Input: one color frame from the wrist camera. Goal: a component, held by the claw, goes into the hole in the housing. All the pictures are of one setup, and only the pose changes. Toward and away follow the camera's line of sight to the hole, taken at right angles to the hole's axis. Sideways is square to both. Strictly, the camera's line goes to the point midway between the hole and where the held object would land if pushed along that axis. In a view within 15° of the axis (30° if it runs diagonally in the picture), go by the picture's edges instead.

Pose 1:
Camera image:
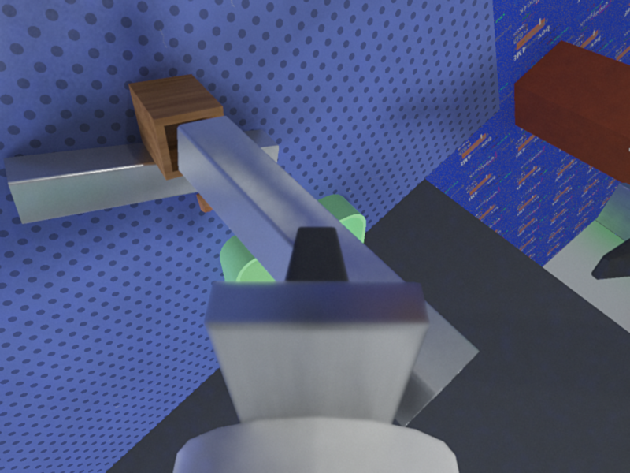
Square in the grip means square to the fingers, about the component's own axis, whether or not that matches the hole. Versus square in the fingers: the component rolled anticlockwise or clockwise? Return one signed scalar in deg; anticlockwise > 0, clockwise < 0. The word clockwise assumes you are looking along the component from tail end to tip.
-10
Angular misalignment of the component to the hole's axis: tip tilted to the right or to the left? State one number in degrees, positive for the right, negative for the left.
-4
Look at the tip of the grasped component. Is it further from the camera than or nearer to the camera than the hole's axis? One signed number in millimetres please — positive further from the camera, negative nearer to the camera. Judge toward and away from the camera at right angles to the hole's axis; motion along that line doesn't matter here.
-7
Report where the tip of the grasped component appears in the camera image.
(203, 143)

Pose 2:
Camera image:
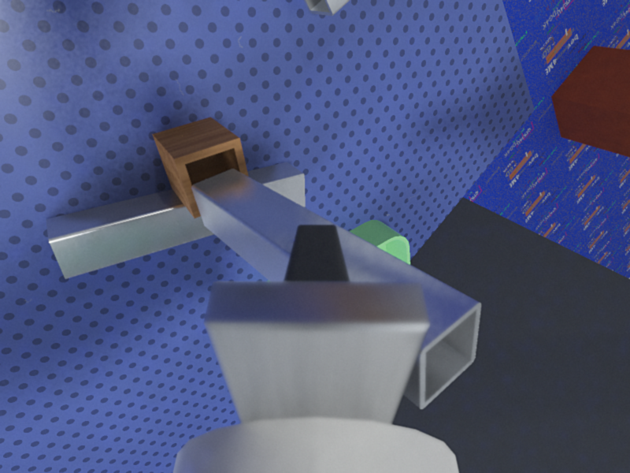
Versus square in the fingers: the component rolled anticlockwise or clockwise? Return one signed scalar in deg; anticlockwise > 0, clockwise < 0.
-1
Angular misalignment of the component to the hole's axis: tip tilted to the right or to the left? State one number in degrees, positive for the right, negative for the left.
-6
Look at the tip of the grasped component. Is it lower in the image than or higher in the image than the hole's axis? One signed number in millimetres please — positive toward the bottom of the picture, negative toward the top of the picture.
8
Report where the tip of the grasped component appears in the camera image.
(219, 198)

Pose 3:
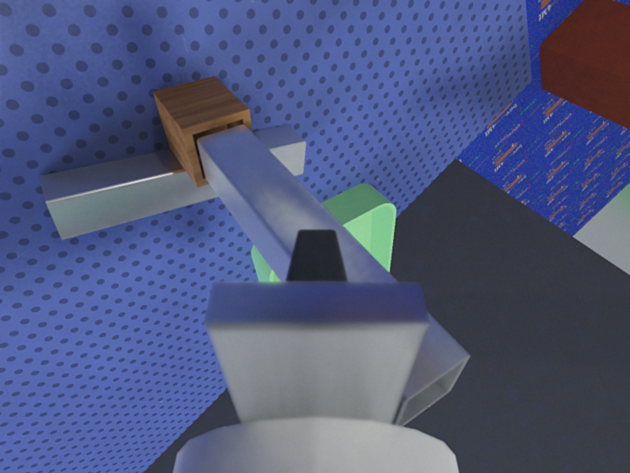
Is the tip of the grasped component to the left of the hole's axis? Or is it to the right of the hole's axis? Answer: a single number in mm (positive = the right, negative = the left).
0
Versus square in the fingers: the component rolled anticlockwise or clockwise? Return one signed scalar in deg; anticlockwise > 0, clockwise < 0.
0
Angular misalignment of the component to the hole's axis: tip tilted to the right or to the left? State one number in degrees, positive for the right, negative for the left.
0
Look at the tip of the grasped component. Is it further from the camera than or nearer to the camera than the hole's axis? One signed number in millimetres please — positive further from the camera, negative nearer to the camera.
0
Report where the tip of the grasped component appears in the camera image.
(225, 153)

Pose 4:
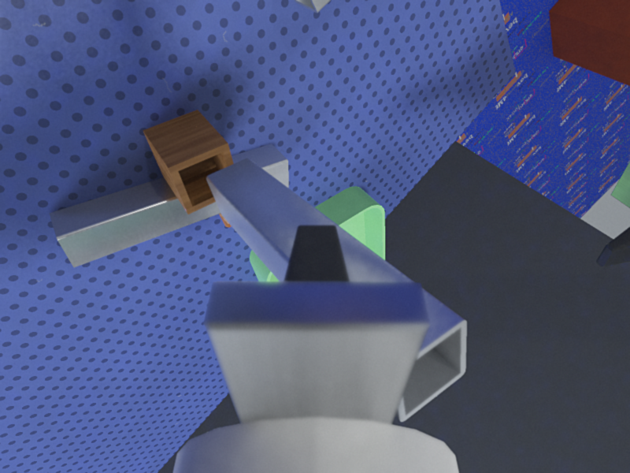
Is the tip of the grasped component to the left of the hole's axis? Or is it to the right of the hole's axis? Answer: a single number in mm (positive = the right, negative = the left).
8
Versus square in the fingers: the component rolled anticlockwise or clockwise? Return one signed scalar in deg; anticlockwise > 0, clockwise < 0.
6
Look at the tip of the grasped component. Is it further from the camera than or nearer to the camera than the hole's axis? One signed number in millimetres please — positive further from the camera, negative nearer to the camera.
-1
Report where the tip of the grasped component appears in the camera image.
(235, 187)
